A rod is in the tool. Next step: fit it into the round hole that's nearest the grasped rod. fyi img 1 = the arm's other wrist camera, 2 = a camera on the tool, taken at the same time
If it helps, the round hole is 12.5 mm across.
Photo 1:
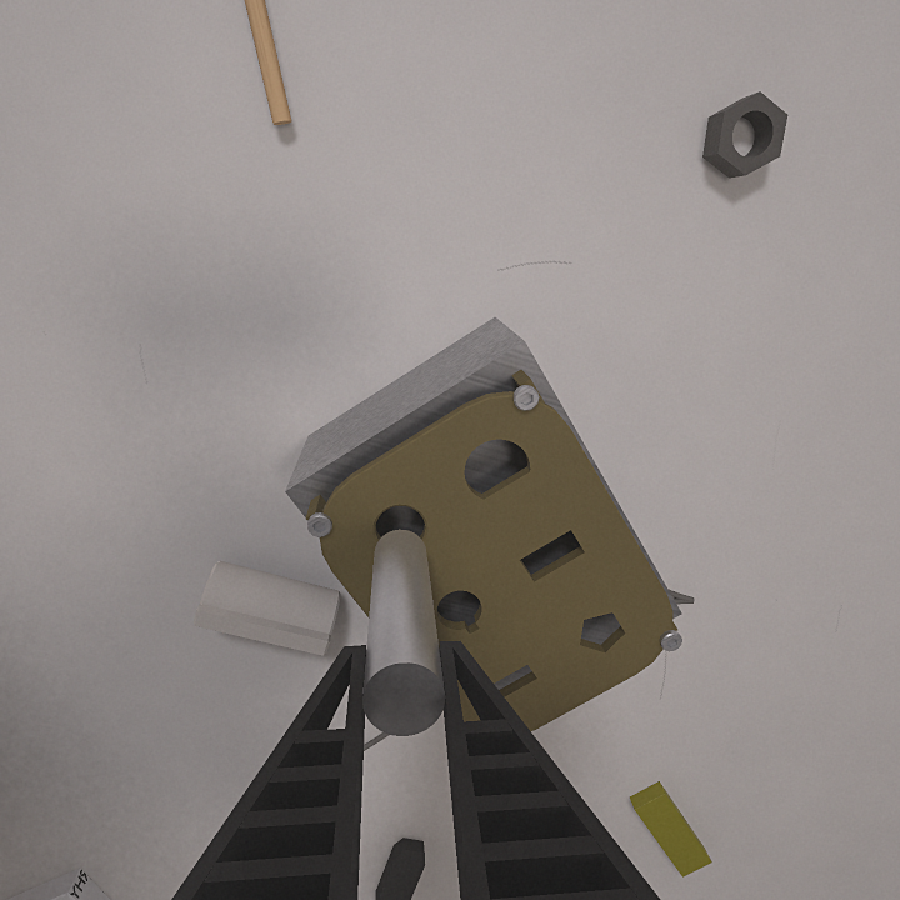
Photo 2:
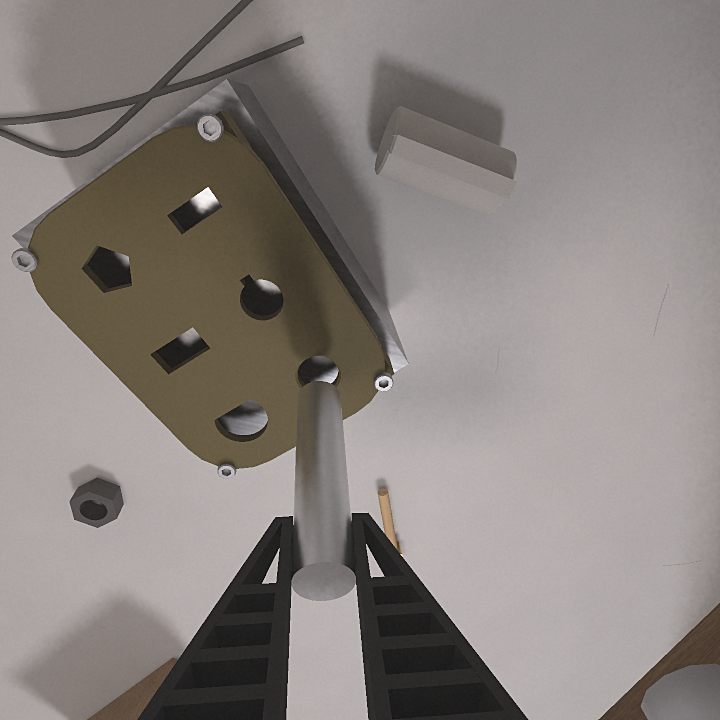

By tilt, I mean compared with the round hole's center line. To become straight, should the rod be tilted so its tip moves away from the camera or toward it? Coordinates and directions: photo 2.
It should be tilted so its tip moves away from the camera.
